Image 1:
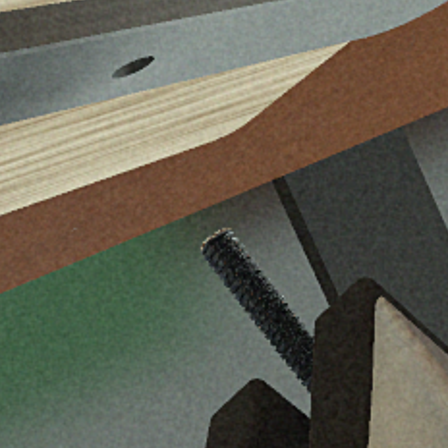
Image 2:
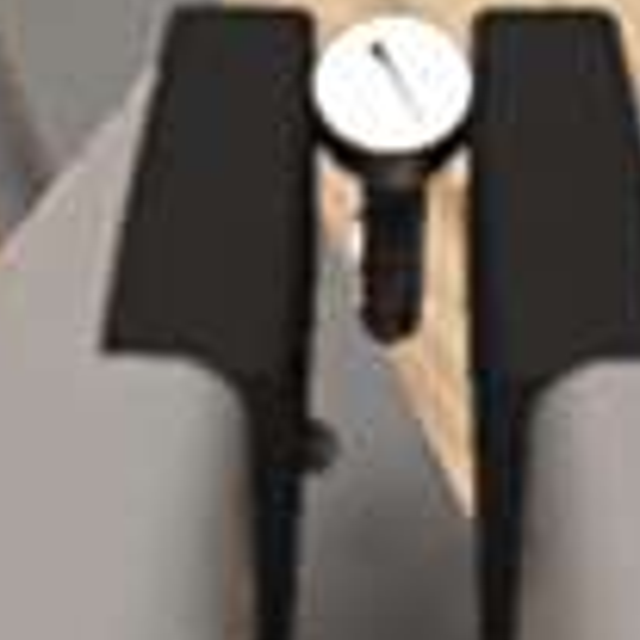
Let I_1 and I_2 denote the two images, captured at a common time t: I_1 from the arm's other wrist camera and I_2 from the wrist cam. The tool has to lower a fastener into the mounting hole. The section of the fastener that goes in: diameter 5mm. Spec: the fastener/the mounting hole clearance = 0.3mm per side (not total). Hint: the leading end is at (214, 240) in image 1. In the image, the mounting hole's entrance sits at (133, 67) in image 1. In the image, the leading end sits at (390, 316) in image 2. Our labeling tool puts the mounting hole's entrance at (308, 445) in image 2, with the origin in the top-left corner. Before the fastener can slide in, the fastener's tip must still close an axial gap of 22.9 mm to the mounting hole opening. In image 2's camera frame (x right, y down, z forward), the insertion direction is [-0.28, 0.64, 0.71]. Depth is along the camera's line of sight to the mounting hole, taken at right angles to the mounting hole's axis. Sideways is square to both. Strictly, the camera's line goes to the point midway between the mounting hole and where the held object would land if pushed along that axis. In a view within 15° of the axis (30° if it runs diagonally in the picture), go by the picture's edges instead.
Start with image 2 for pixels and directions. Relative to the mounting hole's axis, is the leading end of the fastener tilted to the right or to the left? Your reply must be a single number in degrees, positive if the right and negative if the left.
11
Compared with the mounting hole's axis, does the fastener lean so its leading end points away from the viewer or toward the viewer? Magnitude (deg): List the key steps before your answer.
Leading end at (390, 316)
30 mm back along its center line: (392, 129)
If it were straight, that would be at (534, 85)
The difference has a component of 93.4 px toward the viewer
At about 12.05 px/mm, that's 93.4 / 12.05 = 7.8 mm
Its tail end leans asin(7.8 / 30) = 15° that way, so its leading end points away from the viewer
Final answer: 15 degrees away
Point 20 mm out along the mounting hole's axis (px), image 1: (204, 219)
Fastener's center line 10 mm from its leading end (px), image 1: (263, 302)
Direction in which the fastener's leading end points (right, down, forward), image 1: [-0.61, -0.78, 0.14]
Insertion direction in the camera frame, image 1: [-0.42, -0.90, -0.11]
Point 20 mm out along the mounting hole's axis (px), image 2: (379, 334)
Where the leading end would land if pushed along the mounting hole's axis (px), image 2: (308, 445)
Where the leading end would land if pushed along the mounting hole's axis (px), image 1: (133, 67)
